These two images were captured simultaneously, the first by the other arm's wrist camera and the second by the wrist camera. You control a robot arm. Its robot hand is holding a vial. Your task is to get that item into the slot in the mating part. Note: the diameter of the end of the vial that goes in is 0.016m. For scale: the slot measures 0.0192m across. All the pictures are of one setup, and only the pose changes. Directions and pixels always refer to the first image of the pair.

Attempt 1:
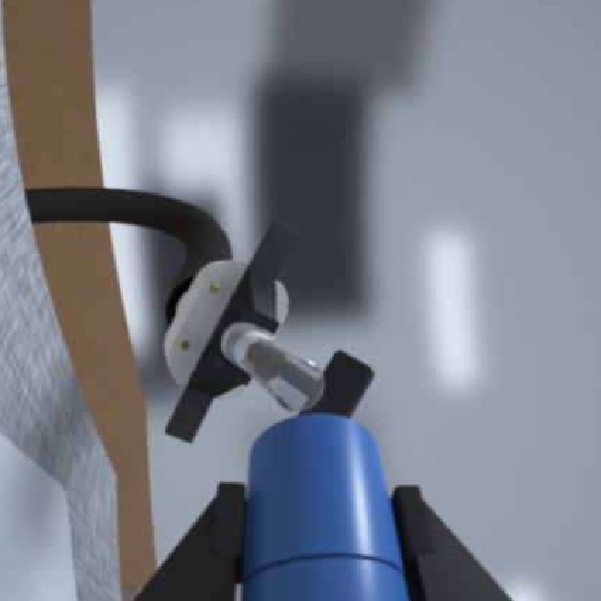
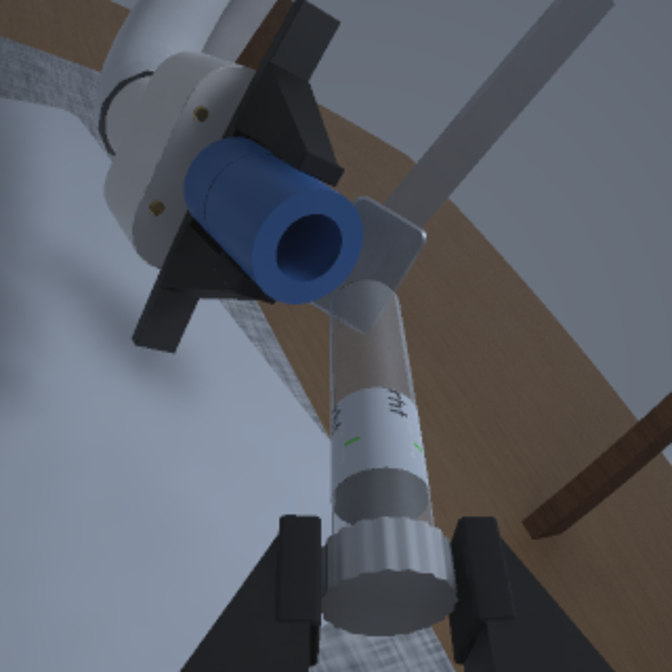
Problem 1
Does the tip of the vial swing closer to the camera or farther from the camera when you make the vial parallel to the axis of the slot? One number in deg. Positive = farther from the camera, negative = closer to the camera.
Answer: 22

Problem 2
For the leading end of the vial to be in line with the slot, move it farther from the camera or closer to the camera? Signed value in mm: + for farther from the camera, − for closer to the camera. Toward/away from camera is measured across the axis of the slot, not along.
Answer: 1.8
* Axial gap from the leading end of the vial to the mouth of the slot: 26.9 mm

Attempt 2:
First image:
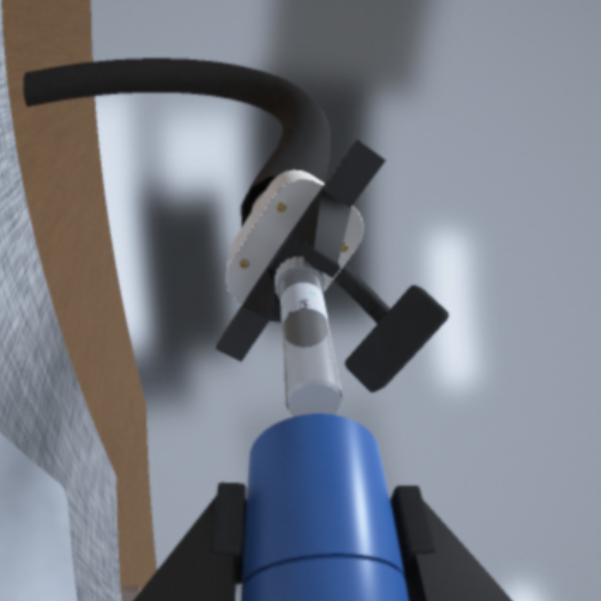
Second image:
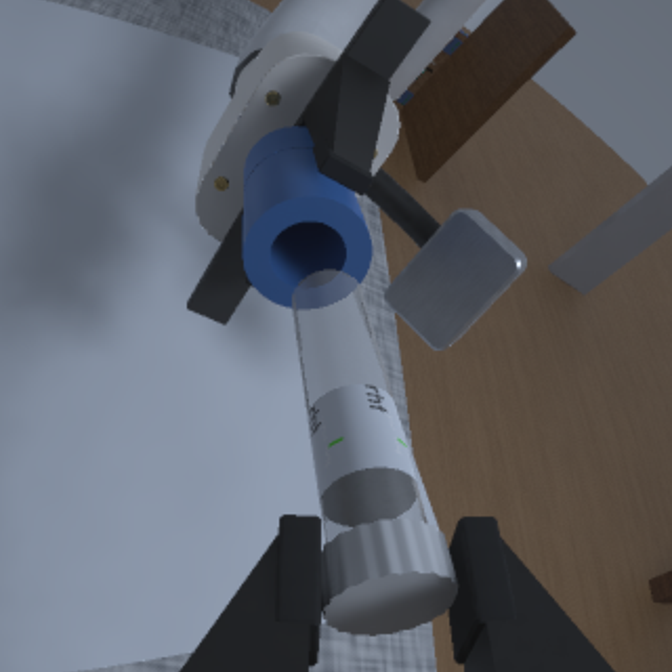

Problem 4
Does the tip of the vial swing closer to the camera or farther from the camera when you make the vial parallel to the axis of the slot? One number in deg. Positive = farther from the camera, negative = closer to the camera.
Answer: -2

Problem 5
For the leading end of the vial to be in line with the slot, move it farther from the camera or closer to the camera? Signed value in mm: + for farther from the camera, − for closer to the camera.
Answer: 2.4
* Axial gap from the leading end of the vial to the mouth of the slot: 18.4 mm

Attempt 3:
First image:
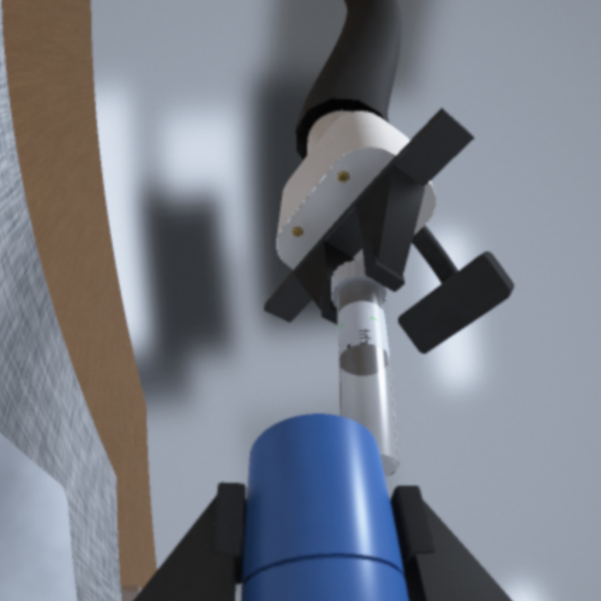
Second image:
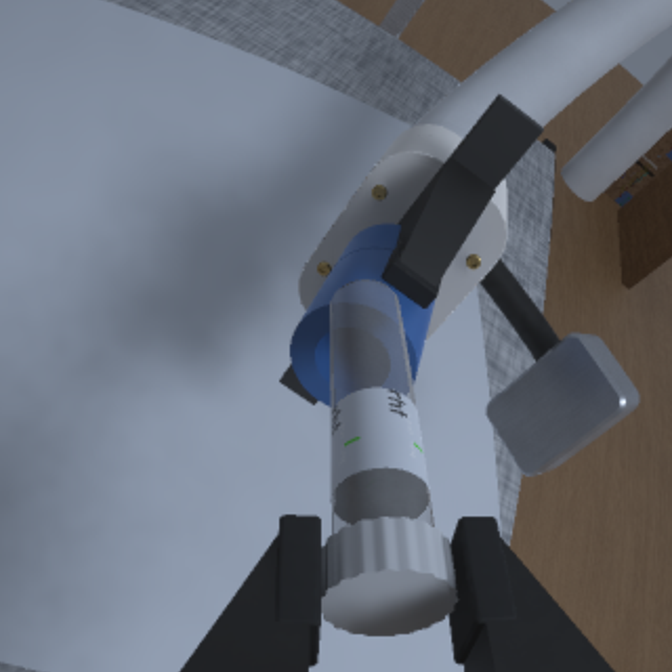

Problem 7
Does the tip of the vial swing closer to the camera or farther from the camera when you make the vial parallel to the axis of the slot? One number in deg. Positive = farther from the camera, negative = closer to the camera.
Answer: -15

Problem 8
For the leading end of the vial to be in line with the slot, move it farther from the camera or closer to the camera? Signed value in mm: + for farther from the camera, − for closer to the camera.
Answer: -9.9
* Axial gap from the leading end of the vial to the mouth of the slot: 2.5 mm
